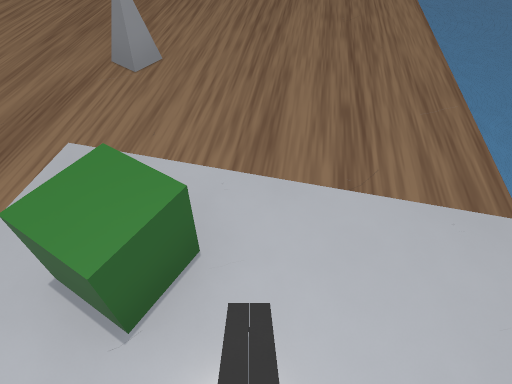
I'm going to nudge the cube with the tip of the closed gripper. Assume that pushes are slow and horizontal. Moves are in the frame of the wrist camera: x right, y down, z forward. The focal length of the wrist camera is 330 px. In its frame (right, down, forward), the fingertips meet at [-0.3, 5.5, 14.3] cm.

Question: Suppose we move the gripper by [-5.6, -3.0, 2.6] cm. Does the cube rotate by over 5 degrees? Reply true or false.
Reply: true
